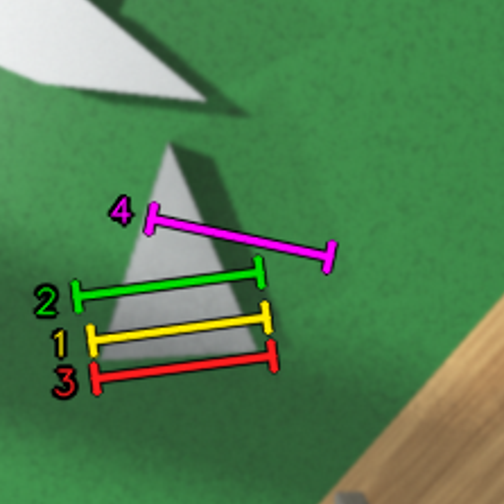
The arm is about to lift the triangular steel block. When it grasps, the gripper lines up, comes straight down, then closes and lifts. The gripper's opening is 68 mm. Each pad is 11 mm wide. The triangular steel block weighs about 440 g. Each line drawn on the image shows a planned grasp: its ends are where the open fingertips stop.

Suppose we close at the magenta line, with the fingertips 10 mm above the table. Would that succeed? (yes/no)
no
